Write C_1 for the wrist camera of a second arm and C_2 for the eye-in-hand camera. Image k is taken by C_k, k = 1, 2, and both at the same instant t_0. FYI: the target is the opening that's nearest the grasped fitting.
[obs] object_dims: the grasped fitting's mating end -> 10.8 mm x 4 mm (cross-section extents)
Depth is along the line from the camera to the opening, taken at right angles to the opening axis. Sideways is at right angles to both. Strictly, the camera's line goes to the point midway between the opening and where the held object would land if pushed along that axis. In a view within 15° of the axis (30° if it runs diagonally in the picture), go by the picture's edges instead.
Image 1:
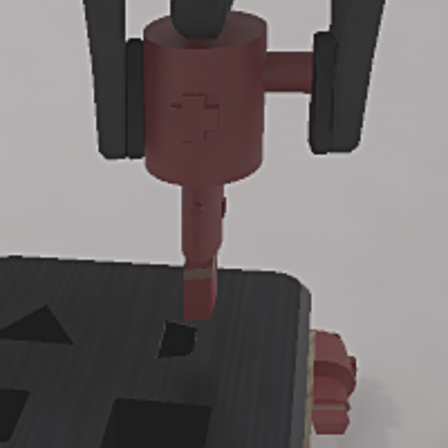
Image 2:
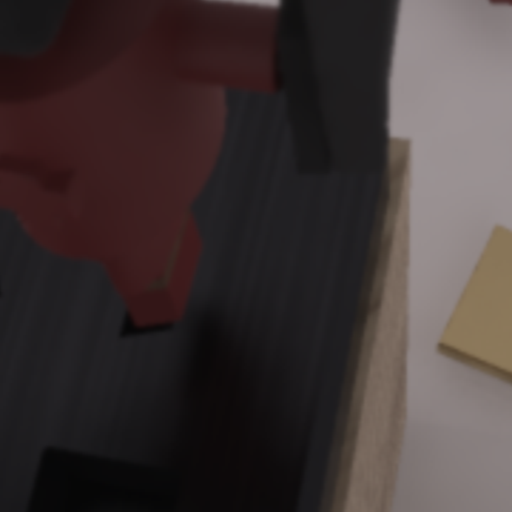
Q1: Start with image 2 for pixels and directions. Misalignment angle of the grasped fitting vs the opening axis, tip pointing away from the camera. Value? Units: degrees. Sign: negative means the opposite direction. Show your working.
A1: Tip at [172, 281]
30 mm back along its center line: [98, 91]
If it were straight, that would be at [103, 98]
The difference has a component of 7.8 px farther from the camera
At about 10.74 px/mm, that's 7.8 / 10.74 = 0.7 mm
Its back end leans asin(0.7 / 30) = 1° that way, so its tip points closer to the camera
Answer: -1
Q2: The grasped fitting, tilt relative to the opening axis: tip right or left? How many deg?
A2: 0 degrees
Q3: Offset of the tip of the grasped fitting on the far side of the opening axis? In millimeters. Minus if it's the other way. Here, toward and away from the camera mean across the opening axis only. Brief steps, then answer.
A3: Image 2: tip at [172, 281], opening at [157, 285]
Image 1: tip at [201, 307], opening at [178, 339]
Let g be the gap along the axis, d the offset away from image 2's camera, and s the offset to the right in image 2
s ≈ 1.6 mm
In image 2 it looks -0.2 mm out along the axis: 0.48 g + 0.88 d - 0.01 s = -0.2
In image 1 it looks 5.1 mm out along the axis: 0.87 g + 0.44 d + 0.23 s = 5.1
Solving: g = 7.7 mm, d = -4.4 mm
Answer: -4.4
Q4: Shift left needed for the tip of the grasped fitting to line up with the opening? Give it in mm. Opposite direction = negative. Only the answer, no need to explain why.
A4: 1.6
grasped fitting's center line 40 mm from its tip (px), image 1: [204, 53]
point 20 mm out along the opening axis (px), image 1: [180, 226]
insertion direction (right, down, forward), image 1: [0.05, 0.87, 0.49]
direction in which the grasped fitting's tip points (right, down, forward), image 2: [0.00, 0.50, 0.86]
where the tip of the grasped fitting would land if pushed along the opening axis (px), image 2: [185, 314]
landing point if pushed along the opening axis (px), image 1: [199, 349]
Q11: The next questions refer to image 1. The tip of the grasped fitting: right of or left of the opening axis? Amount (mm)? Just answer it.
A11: right, 3.5 mm
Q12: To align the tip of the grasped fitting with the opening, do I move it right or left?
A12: left
